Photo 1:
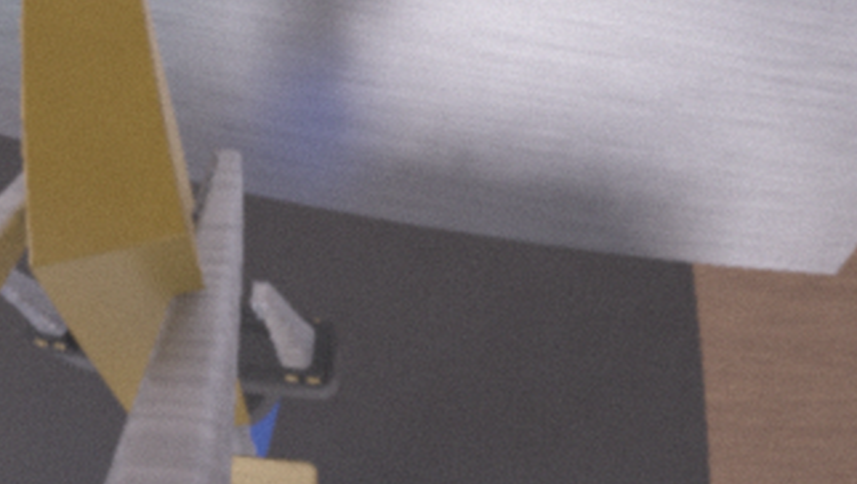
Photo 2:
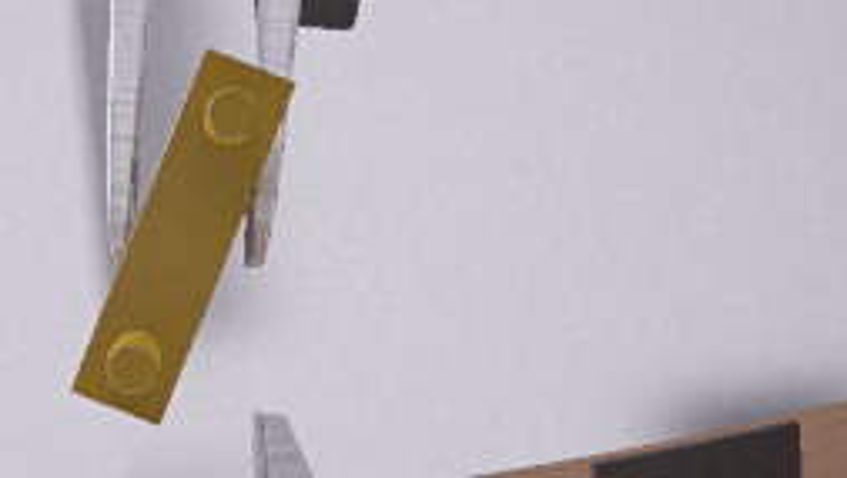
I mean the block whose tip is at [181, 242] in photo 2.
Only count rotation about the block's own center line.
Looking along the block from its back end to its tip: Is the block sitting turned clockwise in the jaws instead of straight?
No

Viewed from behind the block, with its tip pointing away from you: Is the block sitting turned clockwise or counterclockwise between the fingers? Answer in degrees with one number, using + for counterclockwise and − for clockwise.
18
